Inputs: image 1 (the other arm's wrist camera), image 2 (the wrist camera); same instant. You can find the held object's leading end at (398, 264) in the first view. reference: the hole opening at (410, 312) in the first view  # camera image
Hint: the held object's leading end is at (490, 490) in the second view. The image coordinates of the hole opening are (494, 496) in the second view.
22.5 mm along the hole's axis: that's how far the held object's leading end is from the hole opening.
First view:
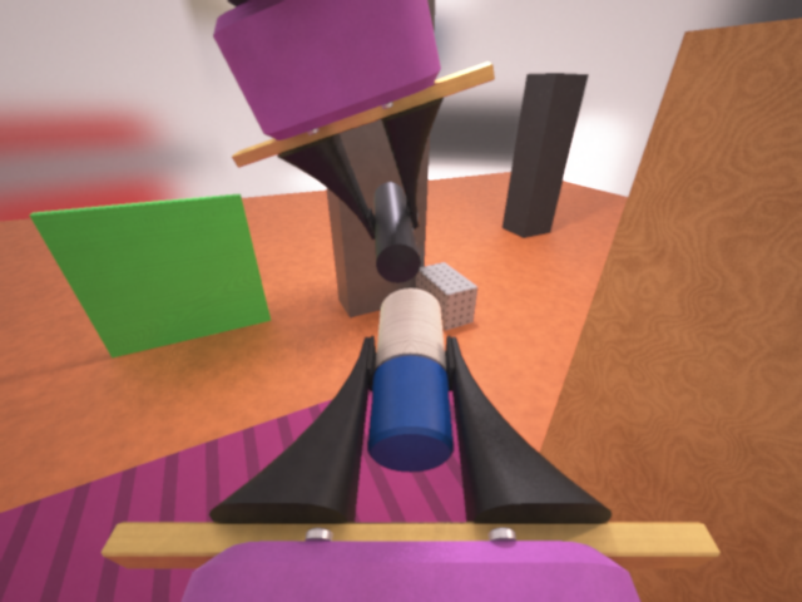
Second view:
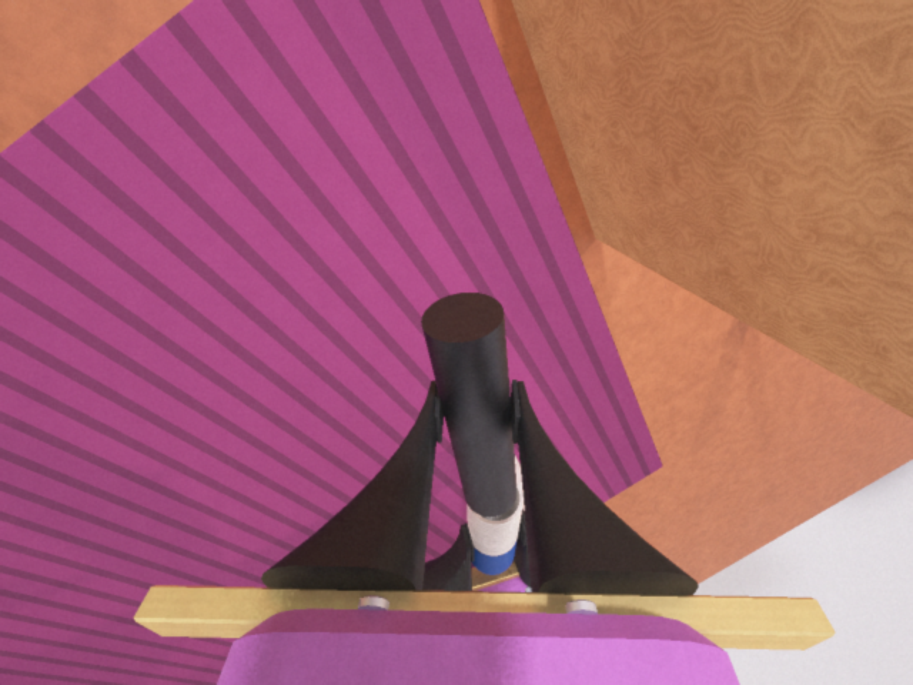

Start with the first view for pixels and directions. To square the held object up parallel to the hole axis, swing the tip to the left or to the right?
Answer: Left

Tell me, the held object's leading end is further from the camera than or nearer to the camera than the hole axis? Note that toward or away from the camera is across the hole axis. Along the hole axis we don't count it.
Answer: Nearer

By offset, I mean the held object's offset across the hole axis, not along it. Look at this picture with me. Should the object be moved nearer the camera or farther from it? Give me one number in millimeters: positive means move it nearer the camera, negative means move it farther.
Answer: -8.2 mm

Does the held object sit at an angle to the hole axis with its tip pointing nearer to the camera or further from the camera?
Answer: Nearer

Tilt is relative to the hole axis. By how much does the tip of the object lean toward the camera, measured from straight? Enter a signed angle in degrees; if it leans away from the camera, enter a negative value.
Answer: 3°
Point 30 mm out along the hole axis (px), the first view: (410, 270)
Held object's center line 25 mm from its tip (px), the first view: (395, 238)
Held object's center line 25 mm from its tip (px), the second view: (484, 452)
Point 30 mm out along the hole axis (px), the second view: (497, 456)
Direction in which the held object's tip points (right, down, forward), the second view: [0.12, 0.75, 0.65]
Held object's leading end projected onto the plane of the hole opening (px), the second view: (489, 518)
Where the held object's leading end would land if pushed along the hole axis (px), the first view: (397, 296)
